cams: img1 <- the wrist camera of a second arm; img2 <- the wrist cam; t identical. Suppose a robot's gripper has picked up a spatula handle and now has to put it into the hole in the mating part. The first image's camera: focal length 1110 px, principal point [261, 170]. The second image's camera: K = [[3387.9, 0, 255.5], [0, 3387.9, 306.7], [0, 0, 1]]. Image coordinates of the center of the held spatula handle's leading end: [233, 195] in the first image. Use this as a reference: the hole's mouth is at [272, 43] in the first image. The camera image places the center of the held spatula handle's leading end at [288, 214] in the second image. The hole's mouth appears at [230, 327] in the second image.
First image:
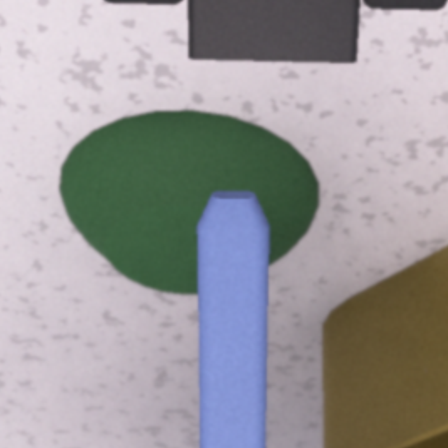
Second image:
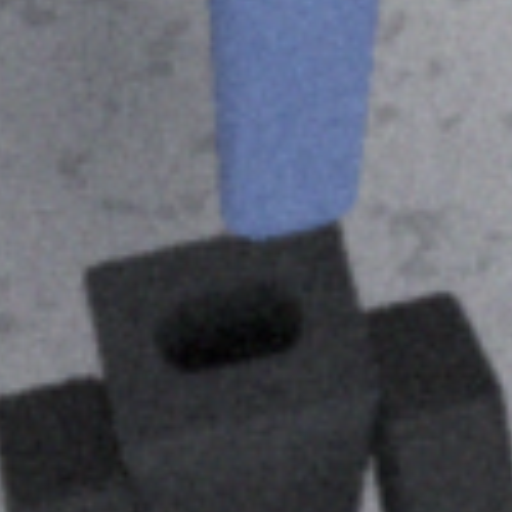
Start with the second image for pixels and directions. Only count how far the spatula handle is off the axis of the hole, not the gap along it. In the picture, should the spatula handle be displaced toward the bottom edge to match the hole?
Yes
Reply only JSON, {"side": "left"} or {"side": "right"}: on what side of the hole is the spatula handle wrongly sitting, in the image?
{"side": "right"}
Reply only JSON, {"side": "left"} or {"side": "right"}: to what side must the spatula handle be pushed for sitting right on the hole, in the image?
{"side": "left"}
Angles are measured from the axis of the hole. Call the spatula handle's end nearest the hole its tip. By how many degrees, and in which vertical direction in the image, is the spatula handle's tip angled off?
2° up
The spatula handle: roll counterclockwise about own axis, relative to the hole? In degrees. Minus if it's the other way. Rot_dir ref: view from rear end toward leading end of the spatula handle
-1
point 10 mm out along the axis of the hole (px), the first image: [271, 127]
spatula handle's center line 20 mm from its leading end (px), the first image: [233, 342]
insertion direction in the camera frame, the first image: [0.02, -0.91, -0.41]
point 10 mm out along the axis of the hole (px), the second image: [228, 289]
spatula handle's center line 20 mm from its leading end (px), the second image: [290, 128]
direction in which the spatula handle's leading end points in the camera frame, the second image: [0.00, 0.21, 0.98]
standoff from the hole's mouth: 19.2 mm
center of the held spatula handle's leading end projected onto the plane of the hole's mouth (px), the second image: [287, 293]
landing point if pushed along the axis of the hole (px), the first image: [234, 38]
